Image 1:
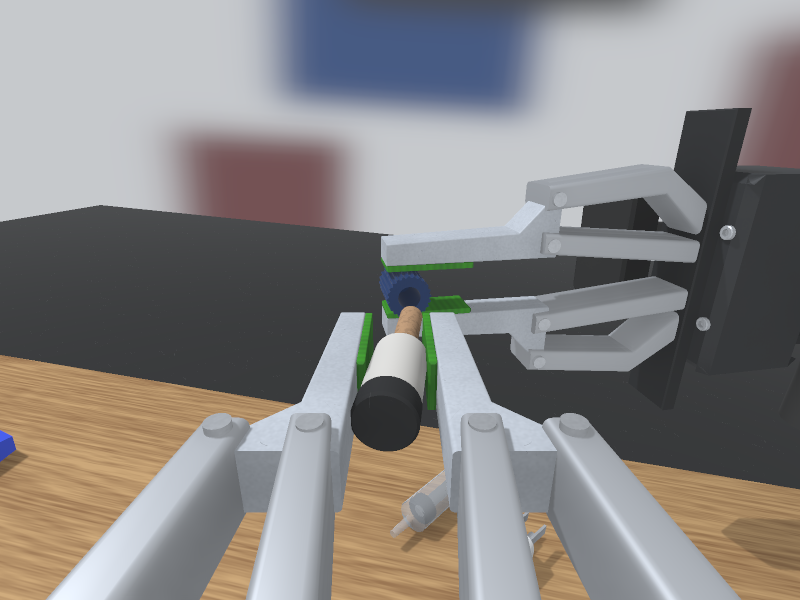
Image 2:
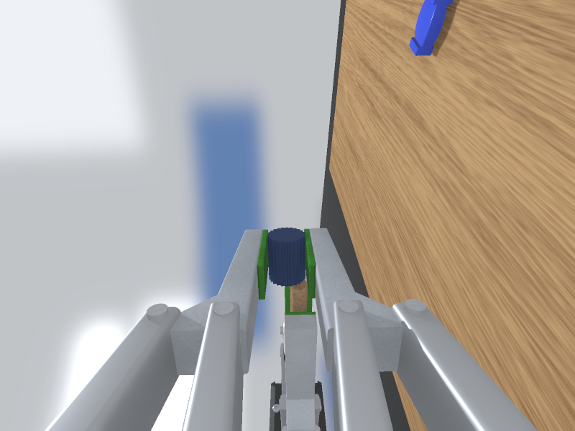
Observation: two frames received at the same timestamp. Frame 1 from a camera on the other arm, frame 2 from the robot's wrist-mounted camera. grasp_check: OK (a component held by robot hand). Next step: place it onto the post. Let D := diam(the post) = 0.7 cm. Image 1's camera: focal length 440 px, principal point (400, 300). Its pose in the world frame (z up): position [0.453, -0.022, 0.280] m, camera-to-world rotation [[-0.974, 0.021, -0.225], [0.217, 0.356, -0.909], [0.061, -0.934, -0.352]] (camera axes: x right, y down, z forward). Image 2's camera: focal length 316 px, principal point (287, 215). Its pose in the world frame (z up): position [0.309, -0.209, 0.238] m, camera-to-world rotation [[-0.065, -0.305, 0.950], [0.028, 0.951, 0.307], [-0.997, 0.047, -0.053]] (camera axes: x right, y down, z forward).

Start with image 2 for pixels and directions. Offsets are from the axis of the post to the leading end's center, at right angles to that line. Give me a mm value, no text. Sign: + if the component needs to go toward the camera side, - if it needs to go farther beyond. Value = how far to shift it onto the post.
1
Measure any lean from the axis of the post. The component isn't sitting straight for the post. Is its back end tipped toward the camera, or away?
Away
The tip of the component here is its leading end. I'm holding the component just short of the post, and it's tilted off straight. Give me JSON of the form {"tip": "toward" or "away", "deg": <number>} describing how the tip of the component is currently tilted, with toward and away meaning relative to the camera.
{"tip": "toward", "deg": 18}
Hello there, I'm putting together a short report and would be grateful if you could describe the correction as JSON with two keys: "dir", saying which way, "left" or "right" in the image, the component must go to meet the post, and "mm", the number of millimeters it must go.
{"dir": "right", "mm": 5}
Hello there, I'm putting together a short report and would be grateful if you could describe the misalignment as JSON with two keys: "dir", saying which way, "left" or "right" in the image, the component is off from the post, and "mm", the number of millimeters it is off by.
{"dir": "left", "mm": 5}
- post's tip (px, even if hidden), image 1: (411, 315)
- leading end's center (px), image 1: (409, 297)
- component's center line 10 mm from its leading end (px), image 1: (403, 287)
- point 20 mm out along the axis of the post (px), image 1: (416, 294)
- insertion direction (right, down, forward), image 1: [-0.12, 0.35, -0.93]
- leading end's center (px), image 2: (287, 276)
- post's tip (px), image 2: (299, 284)
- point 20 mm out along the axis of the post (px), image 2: (299, 247)
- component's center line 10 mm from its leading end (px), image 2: (286, 253)
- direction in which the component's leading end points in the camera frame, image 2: [0.02, 0.94, 0.34]
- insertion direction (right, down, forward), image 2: [0.01, 0.79, 0.61]
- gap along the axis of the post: 3 mm
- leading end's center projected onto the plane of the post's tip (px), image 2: (287, 282)
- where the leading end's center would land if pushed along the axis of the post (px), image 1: (408, 301)
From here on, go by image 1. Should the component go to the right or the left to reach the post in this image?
The right
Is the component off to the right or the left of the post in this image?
The left
